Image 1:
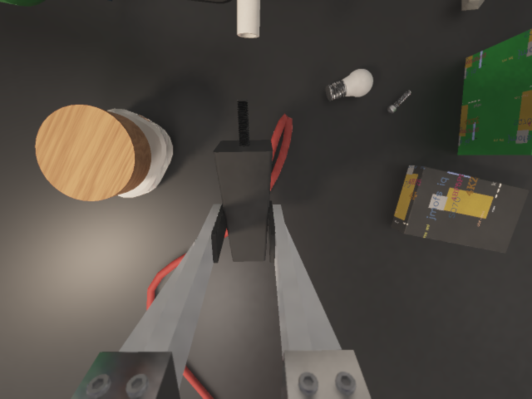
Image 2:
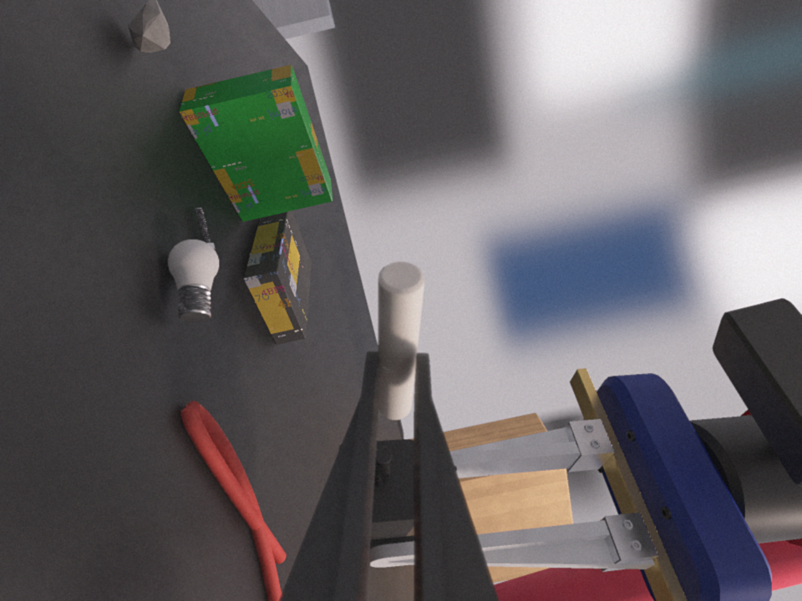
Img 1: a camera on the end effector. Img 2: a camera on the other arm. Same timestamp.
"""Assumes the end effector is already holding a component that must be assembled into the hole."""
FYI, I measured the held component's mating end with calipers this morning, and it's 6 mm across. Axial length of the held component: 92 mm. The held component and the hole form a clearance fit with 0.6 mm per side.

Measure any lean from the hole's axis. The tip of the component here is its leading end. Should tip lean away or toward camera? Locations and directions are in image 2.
away

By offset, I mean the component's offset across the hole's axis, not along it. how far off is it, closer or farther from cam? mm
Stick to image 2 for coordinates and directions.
closer, 3.2 mm

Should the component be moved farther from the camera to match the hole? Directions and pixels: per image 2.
Yes

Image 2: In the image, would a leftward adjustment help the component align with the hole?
No

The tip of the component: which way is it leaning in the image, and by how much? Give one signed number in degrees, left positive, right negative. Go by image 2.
-2.8°

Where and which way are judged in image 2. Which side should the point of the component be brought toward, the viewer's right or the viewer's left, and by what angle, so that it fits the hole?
The viewer's left, 2.8°
